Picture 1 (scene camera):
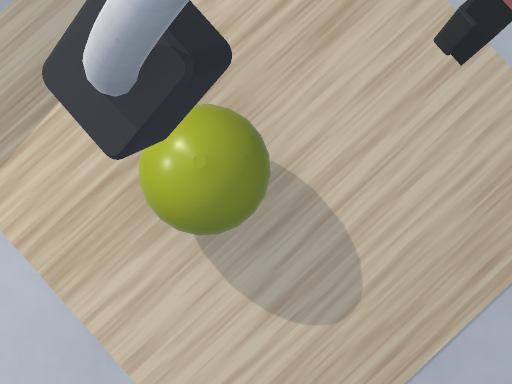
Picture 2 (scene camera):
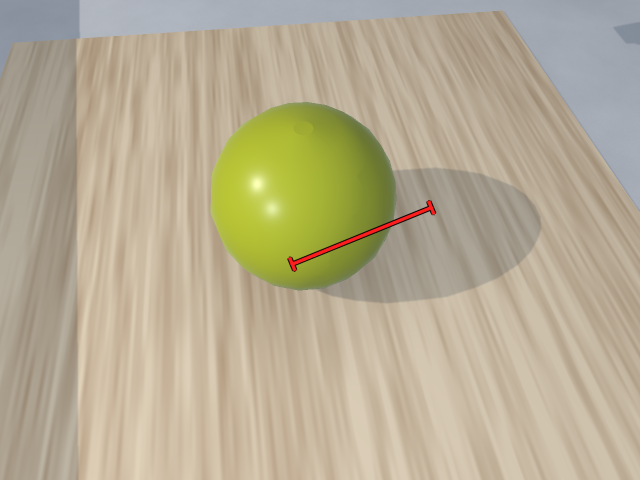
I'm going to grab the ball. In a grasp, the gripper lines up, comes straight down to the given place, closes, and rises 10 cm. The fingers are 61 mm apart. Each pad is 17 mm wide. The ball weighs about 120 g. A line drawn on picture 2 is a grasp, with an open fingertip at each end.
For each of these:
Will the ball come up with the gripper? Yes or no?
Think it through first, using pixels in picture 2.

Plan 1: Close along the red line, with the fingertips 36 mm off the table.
Open fingertips: [292, 264] and [431, 207]
Way in: a finger hits the ball at [276, 198].
Answer: No
